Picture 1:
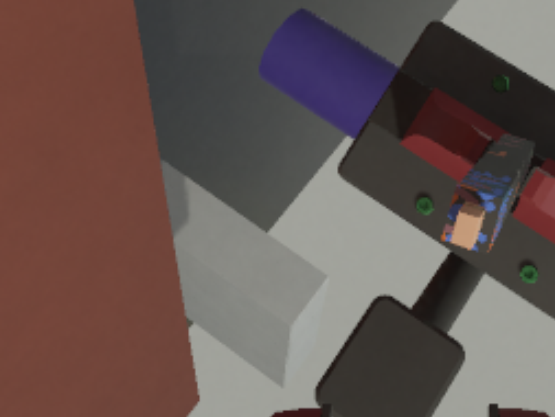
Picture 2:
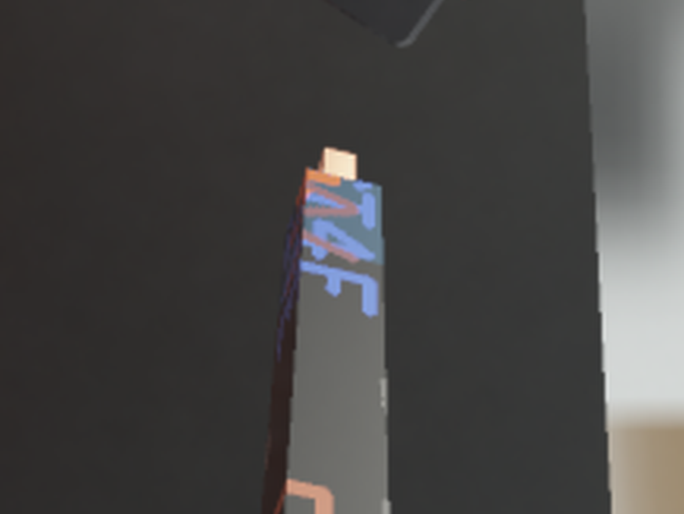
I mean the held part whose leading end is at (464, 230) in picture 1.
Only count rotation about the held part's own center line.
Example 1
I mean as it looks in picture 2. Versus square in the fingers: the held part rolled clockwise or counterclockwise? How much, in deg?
Clockwise, 15.3°
